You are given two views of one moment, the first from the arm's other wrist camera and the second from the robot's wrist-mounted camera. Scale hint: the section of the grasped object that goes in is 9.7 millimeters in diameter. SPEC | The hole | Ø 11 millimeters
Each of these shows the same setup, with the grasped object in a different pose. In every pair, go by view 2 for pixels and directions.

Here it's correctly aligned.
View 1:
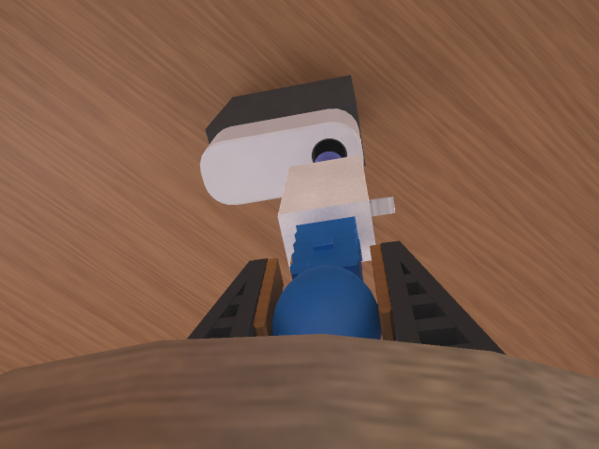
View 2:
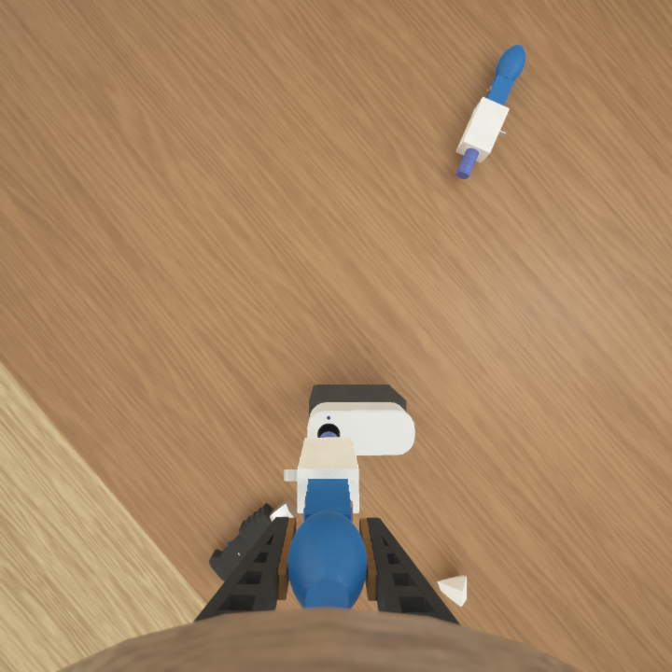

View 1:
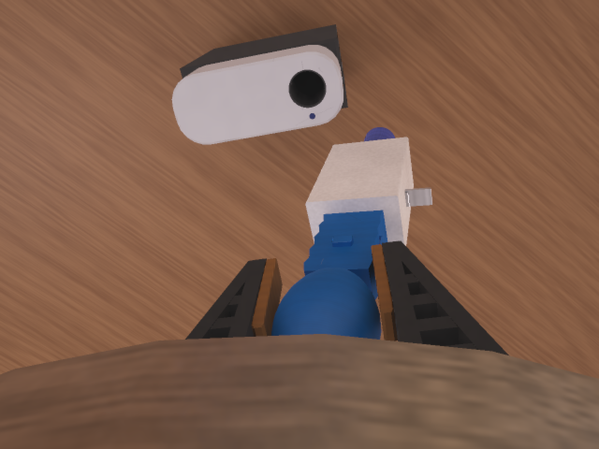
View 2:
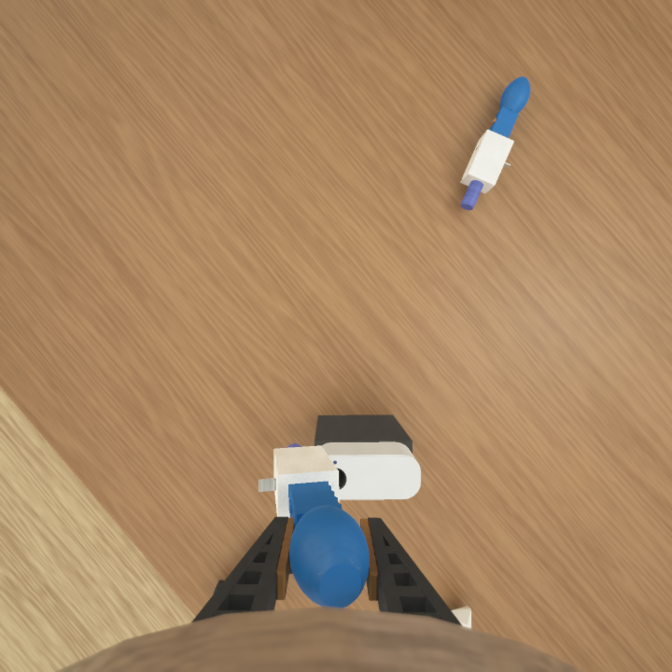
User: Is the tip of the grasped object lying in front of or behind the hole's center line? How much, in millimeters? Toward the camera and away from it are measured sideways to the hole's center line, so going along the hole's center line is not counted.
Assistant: 15.5 mm in front

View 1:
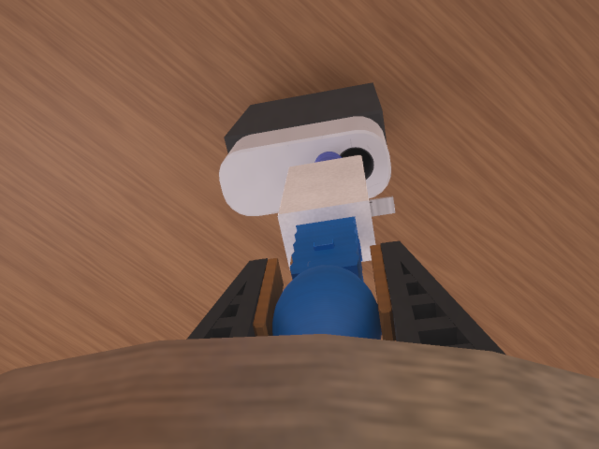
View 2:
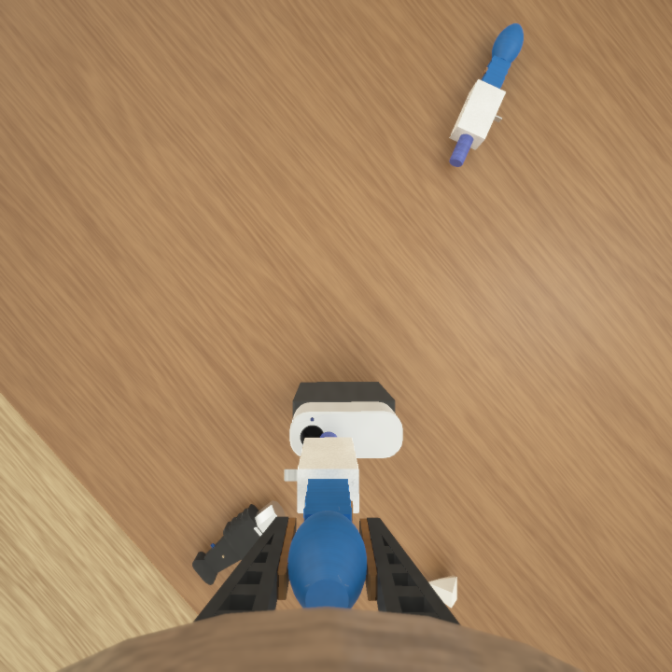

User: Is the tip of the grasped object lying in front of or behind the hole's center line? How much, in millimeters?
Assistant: 1.3 mm behind

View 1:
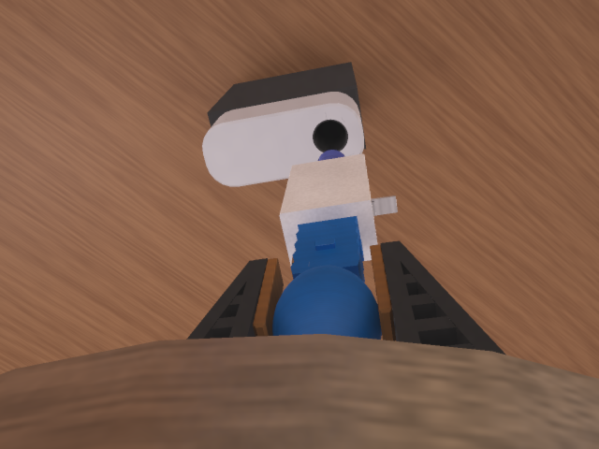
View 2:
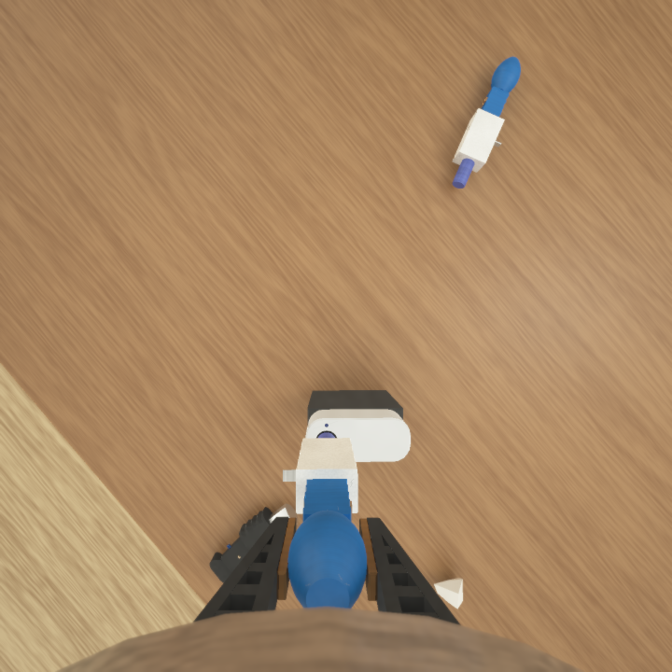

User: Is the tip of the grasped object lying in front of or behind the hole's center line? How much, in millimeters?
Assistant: 4.8 mm in front

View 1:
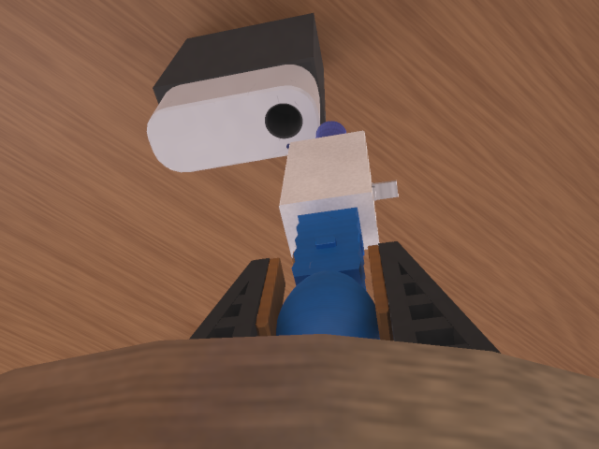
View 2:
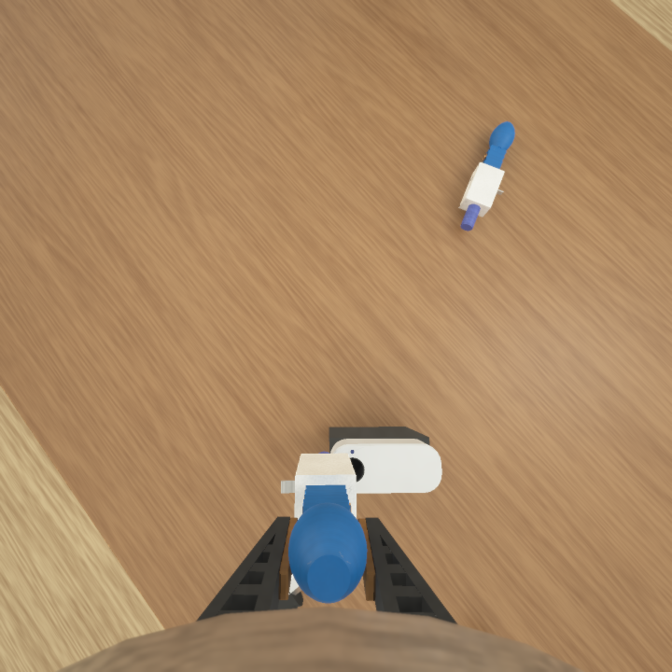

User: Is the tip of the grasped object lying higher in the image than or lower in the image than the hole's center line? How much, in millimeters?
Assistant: 5.1 mm higher
